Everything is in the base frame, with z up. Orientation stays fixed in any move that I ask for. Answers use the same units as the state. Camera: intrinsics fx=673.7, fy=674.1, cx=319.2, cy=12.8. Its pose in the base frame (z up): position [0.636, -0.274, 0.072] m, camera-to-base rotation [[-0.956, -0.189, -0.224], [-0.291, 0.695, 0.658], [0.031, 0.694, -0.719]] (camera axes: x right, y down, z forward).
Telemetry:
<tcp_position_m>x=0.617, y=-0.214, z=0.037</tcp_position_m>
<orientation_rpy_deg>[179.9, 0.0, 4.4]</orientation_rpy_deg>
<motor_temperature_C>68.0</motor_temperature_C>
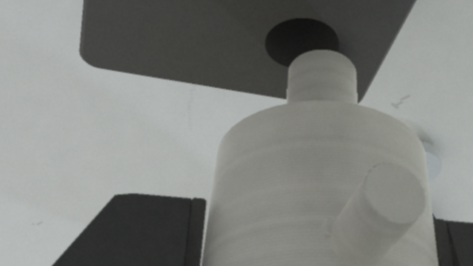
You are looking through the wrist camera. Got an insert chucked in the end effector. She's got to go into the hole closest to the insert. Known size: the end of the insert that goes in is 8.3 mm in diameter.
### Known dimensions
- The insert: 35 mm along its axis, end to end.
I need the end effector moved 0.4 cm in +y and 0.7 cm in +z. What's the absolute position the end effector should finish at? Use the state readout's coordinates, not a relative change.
x=0.617, y=-0.210, z=0.044
